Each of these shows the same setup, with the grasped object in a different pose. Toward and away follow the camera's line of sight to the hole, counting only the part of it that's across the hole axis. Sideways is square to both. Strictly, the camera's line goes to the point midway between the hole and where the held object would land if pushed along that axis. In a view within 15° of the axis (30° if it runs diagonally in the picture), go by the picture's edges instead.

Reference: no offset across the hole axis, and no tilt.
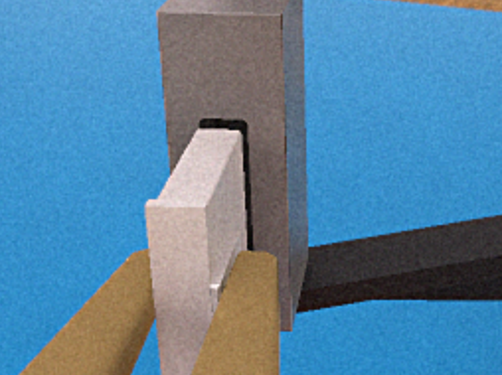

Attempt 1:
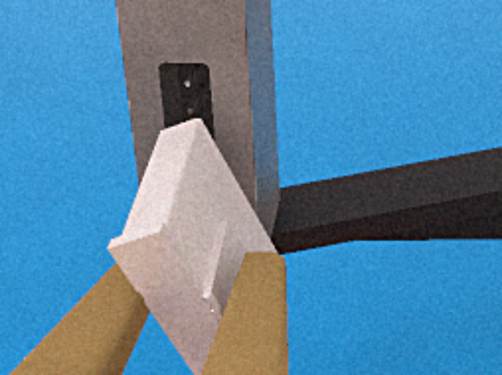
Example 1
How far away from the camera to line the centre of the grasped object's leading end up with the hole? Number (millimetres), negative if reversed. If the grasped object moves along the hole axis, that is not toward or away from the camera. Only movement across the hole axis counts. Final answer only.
-3.9
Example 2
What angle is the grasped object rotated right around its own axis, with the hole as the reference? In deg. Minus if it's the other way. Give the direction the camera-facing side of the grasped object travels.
-22.3
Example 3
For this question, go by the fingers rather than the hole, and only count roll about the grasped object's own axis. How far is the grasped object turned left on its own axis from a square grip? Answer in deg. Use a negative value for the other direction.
22.2
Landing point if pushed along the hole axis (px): [227, 190]
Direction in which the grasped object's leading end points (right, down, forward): [0.01, -0.58, 0.81]

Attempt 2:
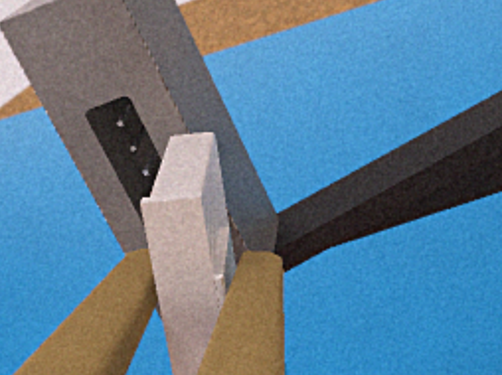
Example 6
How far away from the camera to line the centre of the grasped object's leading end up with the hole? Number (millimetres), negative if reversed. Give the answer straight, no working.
-1.2
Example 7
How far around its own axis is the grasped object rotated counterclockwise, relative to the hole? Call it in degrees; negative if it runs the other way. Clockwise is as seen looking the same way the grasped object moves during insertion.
-16.7
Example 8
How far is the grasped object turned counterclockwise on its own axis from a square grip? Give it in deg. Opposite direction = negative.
5.5
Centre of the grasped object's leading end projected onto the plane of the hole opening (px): [207, 219]
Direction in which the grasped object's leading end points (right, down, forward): [-0.09, -0.39, 0.92]

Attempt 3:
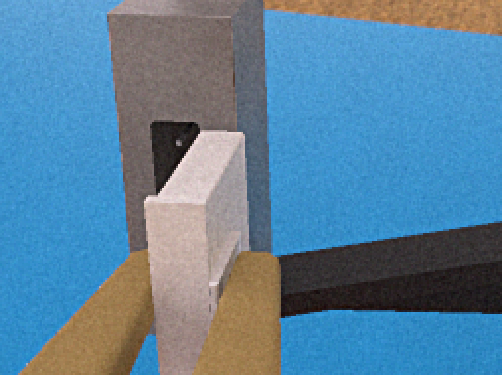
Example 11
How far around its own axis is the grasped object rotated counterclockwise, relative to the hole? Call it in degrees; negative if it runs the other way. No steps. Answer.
0.0
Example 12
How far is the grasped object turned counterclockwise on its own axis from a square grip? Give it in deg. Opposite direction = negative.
0.0
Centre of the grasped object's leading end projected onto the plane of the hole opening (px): [229, 213]
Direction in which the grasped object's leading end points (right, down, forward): [0.05, -0.41, 0.91]

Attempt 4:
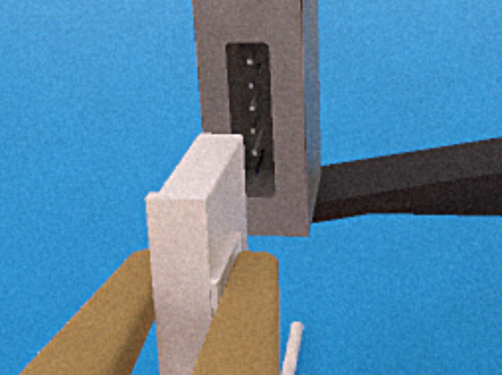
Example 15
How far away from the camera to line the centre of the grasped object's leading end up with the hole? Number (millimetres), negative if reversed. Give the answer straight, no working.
-5.1
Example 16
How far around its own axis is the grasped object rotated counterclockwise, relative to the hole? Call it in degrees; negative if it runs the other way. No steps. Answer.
0.0
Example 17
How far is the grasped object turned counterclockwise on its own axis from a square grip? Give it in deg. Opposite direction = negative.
0.0
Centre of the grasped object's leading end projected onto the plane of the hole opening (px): [250, 151]
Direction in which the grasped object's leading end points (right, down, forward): [0.03, -0.38, 0.92]

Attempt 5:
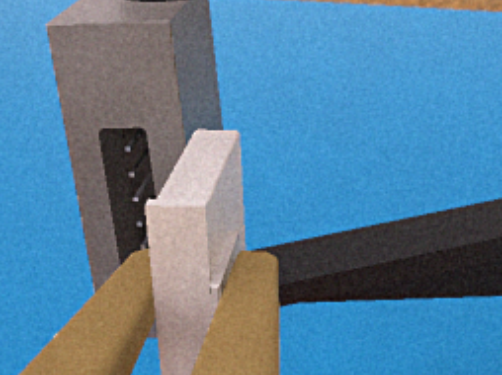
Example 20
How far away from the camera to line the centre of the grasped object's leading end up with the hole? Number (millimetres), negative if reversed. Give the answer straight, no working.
8.0
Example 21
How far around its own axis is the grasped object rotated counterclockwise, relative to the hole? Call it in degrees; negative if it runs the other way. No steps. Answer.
-2.9
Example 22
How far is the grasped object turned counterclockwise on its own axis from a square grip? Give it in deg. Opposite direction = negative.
0.0
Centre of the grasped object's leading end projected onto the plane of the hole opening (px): [225, 209]
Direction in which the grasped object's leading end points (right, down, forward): [0.02, -0.43, 0.90]

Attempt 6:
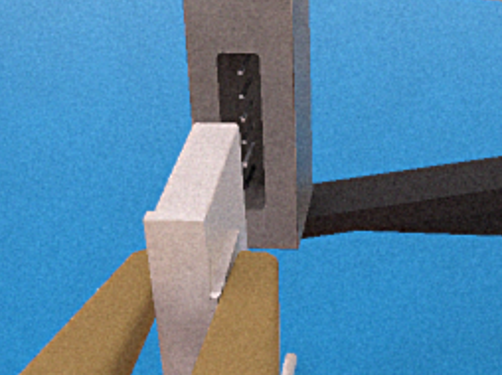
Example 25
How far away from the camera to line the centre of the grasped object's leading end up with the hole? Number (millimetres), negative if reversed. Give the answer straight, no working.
-1.5
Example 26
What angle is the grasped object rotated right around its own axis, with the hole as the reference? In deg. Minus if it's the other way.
0.0
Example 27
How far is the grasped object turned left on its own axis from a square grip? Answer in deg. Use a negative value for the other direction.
0.0
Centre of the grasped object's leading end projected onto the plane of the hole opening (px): [249, 145]
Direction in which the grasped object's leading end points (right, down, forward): [0.03, -0.51, 0.86]

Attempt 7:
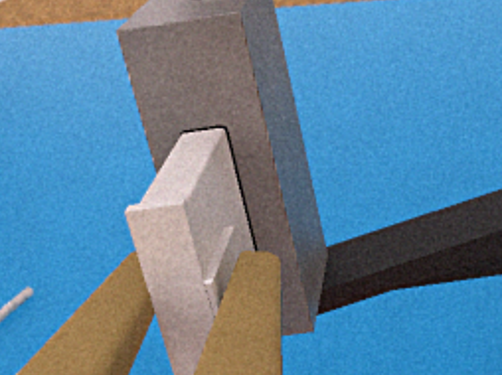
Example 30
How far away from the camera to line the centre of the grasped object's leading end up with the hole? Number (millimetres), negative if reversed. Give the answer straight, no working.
0.1
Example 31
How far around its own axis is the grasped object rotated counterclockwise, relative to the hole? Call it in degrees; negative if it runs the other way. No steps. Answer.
0.0
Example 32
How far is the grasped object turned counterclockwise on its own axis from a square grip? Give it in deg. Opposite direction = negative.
10.3
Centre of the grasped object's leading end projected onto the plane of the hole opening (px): [225, 215]
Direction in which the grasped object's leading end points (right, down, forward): [0.03, -0.43, 0.90]
